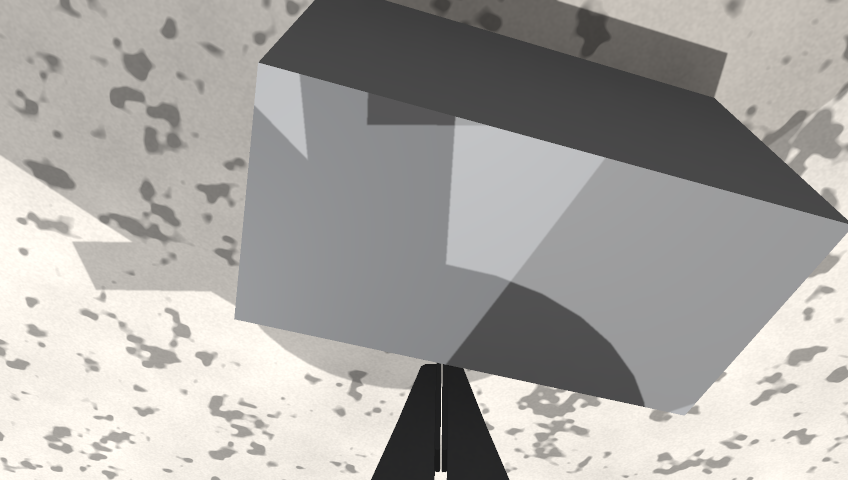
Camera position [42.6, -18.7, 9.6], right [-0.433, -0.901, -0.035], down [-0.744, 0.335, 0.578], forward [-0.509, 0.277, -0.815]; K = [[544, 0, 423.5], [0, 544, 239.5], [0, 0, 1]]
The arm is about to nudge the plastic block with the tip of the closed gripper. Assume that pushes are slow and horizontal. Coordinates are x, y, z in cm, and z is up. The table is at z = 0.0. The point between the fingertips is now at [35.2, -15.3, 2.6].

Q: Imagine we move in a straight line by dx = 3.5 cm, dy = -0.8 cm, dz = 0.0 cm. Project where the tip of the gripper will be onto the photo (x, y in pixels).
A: [392, 222]

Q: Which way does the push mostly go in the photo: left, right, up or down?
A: up

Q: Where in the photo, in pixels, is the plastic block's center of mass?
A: [503, 195]

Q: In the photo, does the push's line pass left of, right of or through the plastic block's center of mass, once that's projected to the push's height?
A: Left of it

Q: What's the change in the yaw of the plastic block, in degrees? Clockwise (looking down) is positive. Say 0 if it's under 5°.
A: 26

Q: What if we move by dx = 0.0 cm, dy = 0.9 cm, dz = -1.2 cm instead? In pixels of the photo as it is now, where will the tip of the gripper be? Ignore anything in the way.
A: [402, 341]

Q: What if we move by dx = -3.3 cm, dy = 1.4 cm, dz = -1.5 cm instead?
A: [448, 423]

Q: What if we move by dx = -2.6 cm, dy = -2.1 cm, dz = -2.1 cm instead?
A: [571, 348]

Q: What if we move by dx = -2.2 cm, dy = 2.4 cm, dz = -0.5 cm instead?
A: [387, 442]
